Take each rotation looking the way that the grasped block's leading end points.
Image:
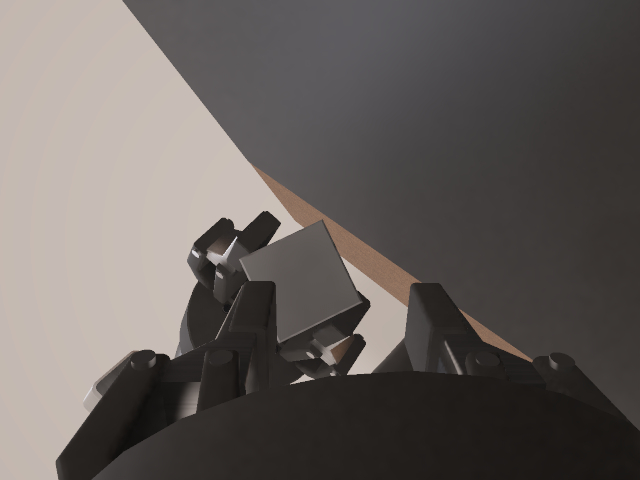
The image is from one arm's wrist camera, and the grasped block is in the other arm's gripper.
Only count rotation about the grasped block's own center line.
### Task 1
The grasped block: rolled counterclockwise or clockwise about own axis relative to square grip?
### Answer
Counterclockwise
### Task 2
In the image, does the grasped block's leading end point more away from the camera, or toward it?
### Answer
Toward
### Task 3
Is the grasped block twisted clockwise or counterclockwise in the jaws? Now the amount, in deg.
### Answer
Counterclockwise, 23°
